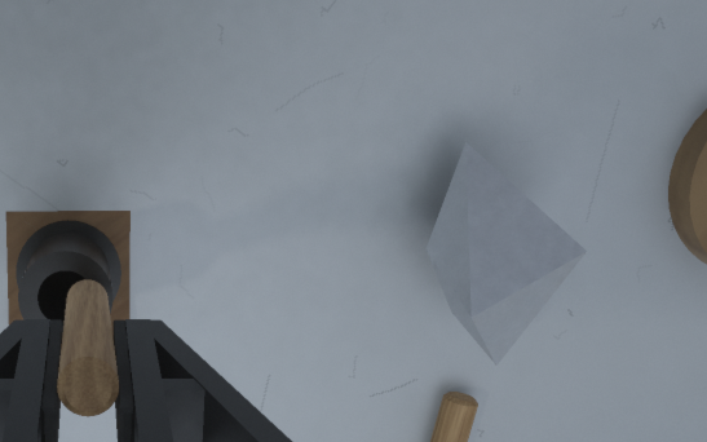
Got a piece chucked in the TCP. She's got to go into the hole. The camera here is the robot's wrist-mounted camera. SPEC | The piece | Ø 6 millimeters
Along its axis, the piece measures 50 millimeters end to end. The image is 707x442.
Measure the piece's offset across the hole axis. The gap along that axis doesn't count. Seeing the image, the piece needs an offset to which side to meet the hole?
The left
